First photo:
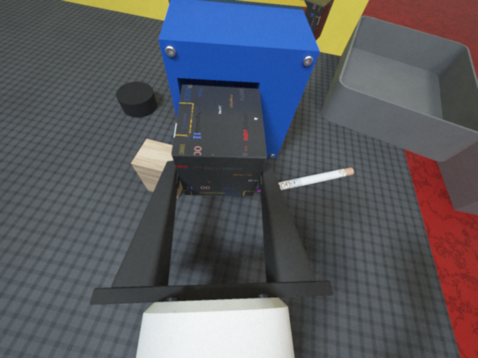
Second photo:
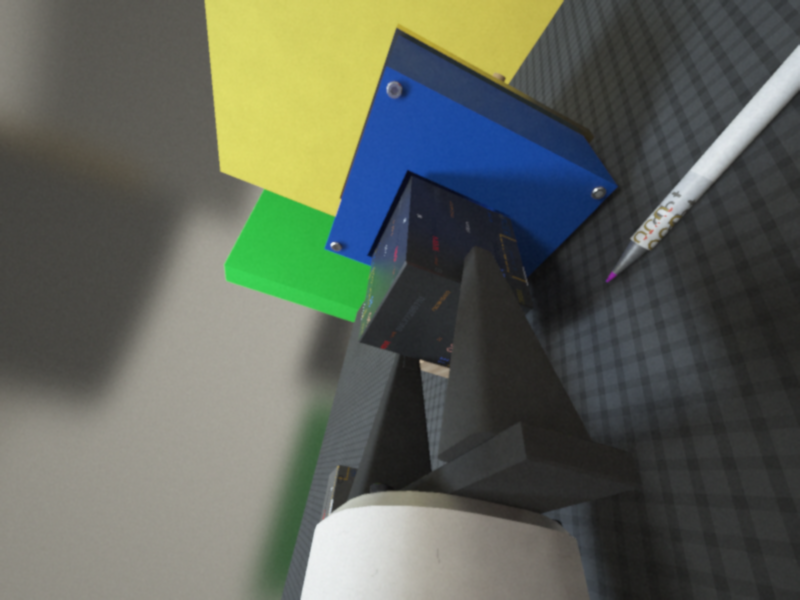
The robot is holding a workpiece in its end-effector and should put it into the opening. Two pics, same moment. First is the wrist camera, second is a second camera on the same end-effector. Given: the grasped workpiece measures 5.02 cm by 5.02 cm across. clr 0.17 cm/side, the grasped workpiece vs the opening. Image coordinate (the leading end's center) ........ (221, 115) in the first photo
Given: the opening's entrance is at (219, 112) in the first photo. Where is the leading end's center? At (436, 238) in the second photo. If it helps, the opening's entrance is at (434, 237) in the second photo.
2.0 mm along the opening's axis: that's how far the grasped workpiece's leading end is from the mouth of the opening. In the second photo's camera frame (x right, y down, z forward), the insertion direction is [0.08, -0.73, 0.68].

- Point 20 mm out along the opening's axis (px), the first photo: (218, 132)
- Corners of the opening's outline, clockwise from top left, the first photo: (176, 77), (259, 82), (249, 137), (187, 135)
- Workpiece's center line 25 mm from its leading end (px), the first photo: (220, 140)
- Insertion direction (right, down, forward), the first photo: [-0.03, -0.86, 0.50]
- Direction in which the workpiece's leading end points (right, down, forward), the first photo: [-0.03, -0.88, 0.48]
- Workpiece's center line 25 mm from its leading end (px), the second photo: (437, 272)
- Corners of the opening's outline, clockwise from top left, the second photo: (407, 169), (511, 216), (454, 288), (366, 255)
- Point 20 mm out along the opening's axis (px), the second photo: (433, 263)
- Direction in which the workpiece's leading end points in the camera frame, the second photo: [0.06, -0.74, 0.67]
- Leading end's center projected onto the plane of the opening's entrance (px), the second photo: (436, 235)
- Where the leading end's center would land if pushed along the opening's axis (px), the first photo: (221, 113)
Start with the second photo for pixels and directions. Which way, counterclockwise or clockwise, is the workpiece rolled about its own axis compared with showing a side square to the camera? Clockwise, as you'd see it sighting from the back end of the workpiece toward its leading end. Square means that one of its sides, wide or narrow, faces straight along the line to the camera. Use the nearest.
Clockwise
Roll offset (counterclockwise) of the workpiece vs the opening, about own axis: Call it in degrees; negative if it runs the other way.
0
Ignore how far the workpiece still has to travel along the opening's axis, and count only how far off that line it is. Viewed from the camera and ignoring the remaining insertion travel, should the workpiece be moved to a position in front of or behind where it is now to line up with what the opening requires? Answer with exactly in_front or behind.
behind
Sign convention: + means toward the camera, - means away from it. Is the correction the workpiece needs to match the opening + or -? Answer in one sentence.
The correction is -.
